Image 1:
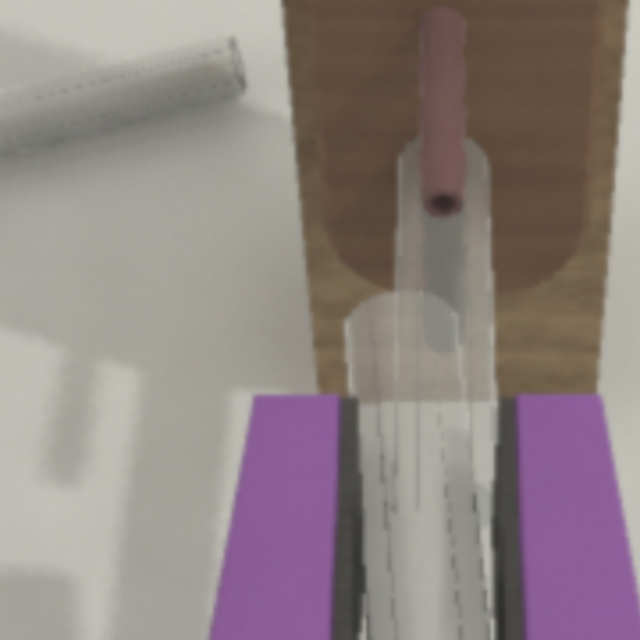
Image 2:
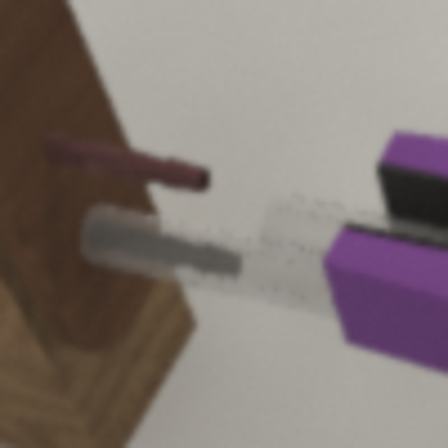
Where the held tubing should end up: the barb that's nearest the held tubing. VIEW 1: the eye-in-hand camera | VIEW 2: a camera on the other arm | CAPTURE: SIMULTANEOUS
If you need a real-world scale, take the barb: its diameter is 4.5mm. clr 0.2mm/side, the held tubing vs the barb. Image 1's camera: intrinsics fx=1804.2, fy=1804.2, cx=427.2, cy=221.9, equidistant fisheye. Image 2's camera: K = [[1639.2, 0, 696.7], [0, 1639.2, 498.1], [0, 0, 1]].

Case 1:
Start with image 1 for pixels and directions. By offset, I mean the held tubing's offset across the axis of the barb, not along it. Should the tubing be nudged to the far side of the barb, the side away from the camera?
No

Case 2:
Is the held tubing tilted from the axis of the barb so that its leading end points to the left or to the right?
Left

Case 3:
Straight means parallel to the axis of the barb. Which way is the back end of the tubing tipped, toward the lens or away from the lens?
Away from the lens

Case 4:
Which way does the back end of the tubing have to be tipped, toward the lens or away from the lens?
Toward the lens

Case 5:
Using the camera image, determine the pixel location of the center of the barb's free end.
(442, 203)

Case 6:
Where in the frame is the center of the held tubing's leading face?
(400, 320)

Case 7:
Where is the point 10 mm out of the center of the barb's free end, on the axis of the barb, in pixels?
(443, 291)

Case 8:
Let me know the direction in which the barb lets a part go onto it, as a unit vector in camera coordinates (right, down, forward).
[0.00, -0.72, 0.70]

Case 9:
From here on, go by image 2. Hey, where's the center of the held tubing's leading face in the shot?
(273, 223)

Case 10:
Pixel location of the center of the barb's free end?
(205, 180)

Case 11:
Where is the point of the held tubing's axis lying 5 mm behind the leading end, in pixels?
(307, 231)

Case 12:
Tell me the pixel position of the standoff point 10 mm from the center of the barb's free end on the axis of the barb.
(270, 194)

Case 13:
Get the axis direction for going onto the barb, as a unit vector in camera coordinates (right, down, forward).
[-0.96, -0.23, 0.16]

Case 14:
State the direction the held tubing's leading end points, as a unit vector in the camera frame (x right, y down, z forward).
[-0.97, -0.22, 0.03]

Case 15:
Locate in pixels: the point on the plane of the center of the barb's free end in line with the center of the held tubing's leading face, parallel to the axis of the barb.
(197, 206)

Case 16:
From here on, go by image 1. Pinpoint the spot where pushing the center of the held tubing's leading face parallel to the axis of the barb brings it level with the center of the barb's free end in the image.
(402, 218)

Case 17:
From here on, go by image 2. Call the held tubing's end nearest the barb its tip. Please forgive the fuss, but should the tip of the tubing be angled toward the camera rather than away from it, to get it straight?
No

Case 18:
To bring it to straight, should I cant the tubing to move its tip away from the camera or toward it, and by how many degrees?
Tip away from the camera, 8°
